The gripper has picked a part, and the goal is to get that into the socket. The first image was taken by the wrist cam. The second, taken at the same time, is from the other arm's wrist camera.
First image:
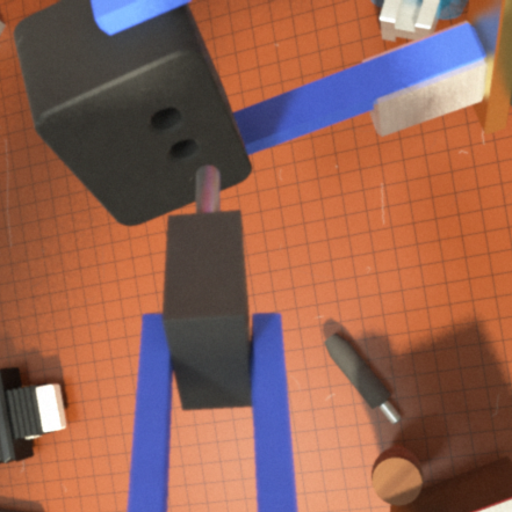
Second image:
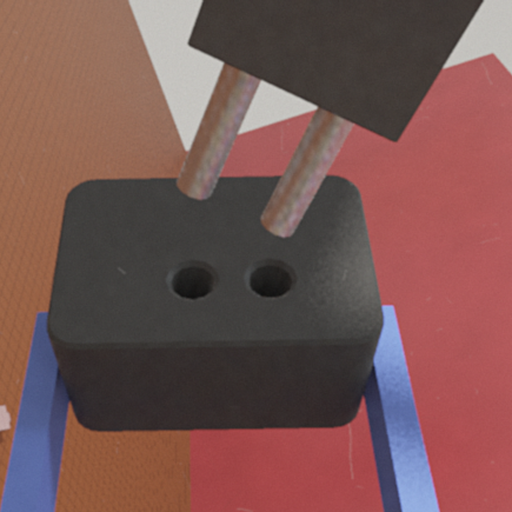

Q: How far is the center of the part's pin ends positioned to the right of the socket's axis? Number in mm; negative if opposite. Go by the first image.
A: 3
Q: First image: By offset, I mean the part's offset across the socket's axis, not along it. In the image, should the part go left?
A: Yes
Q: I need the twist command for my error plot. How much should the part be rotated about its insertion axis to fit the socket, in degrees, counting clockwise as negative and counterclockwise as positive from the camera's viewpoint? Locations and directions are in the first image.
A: 14°
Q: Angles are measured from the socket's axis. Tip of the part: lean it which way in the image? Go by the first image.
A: Left
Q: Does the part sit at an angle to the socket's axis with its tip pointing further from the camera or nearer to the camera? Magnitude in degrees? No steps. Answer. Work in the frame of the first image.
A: Further, 21°
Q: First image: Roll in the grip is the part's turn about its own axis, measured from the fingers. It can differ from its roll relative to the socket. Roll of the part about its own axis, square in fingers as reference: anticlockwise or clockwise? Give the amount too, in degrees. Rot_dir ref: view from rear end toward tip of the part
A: Anticlockwise, 5°
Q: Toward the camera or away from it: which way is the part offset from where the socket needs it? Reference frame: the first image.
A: Toward
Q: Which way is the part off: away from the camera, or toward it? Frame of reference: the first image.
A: toward
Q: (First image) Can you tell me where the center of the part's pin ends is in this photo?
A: (210, 198)
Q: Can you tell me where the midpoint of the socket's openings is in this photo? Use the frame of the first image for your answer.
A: (176, 136)
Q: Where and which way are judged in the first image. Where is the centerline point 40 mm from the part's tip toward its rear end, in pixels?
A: (211, 347)
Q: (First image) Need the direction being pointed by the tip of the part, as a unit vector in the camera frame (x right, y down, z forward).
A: [0.00, -0.77, 0.63]
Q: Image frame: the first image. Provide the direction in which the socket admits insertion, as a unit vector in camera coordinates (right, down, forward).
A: [-0.27, -0.90, 0.35]
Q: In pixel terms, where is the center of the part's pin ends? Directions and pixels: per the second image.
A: (235, 206)
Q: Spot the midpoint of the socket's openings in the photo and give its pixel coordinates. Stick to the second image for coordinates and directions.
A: (231, 279)
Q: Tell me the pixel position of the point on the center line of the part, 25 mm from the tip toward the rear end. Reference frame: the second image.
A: (322, 23)
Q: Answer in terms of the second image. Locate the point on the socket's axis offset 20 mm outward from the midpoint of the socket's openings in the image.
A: (232, 178)
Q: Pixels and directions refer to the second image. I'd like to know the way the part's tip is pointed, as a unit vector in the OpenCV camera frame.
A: [-0.36, 0.66, 0.66]
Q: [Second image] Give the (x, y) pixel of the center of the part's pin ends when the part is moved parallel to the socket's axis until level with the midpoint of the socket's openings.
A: (234, 294)
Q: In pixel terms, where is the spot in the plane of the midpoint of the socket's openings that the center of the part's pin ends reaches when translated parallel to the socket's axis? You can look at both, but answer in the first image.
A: (188, 130)
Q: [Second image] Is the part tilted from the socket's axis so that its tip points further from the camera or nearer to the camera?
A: Nearer
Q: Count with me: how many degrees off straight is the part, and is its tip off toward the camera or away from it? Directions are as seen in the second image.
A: 10 degrees, toward the camera.
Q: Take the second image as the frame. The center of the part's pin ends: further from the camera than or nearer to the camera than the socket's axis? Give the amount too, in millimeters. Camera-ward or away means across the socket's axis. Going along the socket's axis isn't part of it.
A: Nearer, 3 mm
